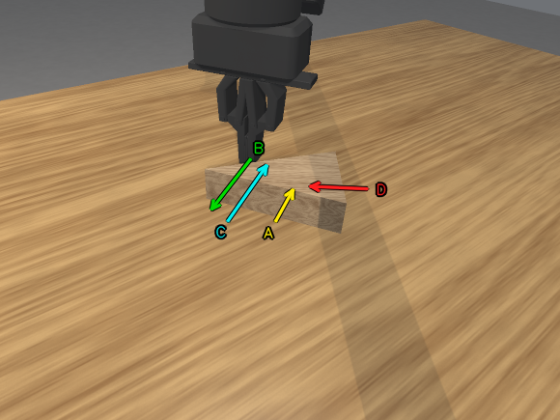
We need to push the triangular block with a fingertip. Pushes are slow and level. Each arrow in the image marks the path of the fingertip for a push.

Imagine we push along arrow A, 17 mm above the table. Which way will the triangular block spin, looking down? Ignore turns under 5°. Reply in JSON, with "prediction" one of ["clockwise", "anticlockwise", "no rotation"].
{"prediction": "no rotation"}
